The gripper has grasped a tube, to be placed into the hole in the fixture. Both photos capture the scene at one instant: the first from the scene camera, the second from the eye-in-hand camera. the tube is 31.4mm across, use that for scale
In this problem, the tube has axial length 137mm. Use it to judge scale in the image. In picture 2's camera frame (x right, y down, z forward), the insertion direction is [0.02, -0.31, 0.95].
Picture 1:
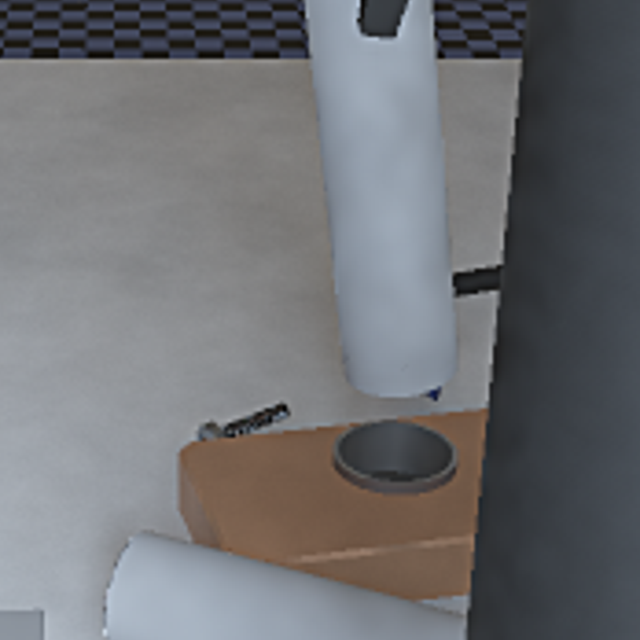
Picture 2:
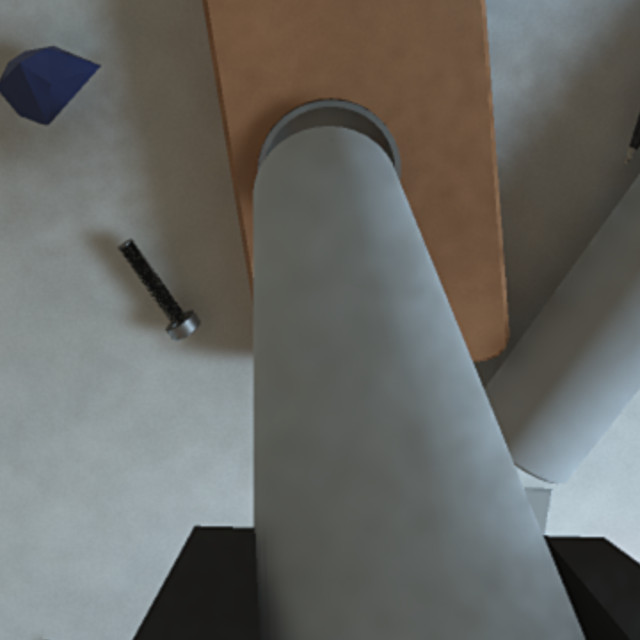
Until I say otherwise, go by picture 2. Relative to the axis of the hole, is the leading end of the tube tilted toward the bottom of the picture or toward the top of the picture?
up
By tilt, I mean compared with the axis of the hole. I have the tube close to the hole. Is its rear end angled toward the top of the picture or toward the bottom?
Bottom
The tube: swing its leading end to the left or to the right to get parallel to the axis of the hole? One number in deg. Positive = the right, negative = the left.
1
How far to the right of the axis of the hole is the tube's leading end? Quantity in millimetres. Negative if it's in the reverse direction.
-2.3
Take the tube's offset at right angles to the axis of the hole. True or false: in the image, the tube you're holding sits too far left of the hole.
True
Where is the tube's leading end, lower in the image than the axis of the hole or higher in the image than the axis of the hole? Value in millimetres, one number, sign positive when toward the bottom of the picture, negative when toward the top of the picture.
-0.3
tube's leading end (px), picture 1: (401, 366)
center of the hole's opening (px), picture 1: (395, 451)
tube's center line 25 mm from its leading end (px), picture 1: (393, 287)
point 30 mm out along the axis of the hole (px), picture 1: (402, 356)
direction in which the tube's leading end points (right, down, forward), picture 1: [0.14, 0.83, 0.53]
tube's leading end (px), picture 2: (325, 196)
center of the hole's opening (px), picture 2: (329, 172)
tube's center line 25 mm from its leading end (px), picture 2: (335, 245)
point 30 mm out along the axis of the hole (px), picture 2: (338, 202)
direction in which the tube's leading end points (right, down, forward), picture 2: [0.00, -0.45, 0.89]
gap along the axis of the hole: 25.7 mm
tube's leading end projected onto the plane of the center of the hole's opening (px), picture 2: (319, 171)
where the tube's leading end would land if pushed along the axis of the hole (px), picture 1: (395, 447)
